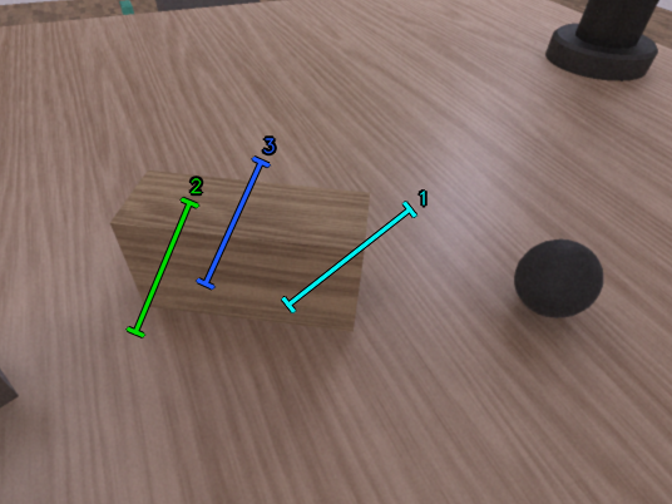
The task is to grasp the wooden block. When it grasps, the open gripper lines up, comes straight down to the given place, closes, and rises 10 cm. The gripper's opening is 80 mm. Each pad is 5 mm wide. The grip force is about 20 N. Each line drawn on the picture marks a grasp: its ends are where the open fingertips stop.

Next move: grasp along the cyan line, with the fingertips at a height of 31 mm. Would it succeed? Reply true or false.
false
